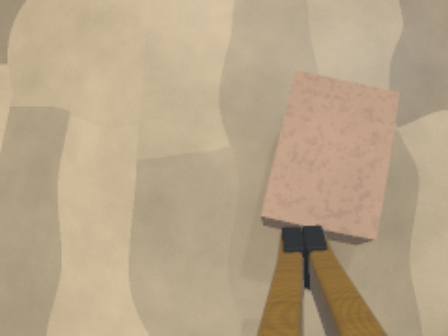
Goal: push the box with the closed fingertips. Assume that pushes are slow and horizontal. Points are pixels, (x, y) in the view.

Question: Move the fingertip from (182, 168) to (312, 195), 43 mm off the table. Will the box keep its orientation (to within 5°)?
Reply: No.
